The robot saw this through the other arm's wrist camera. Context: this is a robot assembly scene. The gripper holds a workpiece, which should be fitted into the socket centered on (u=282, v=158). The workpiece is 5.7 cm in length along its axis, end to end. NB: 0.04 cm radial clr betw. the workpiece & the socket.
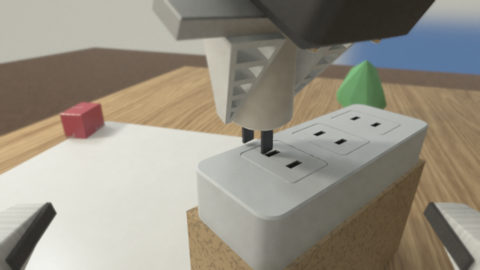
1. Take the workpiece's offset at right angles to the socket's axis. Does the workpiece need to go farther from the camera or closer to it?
Closer to the camera, by 8.8 mm.

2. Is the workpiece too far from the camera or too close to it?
Too far from the camera, by 8.8 mm.

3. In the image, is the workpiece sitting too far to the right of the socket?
No

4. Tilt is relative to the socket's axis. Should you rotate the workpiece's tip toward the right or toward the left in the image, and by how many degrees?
Toward the left, 2°

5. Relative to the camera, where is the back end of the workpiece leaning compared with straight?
Toward the camera

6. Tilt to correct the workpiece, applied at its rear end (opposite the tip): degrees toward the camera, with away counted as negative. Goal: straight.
-6°

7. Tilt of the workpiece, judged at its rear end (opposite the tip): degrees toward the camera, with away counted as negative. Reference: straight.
6°
